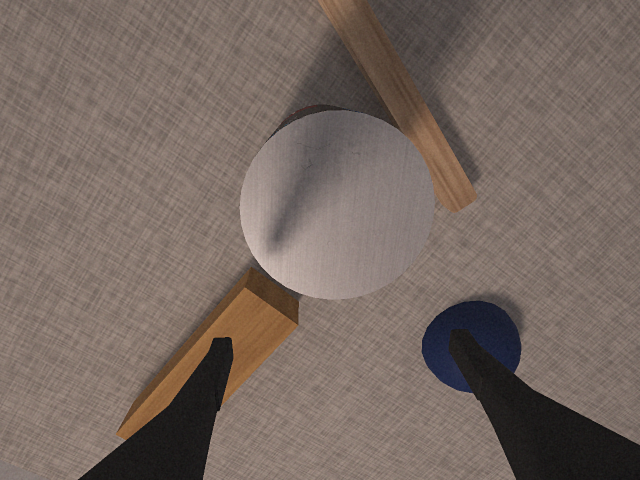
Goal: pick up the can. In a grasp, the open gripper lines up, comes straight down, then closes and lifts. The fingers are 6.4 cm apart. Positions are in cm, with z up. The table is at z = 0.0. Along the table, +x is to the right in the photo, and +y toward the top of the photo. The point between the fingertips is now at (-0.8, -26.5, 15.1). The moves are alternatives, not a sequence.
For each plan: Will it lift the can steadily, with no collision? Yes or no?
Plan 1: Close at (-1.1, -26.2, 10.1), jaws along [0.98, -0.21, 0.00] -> No
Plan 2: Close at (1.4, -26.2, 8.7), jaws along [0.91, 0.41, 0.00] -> No
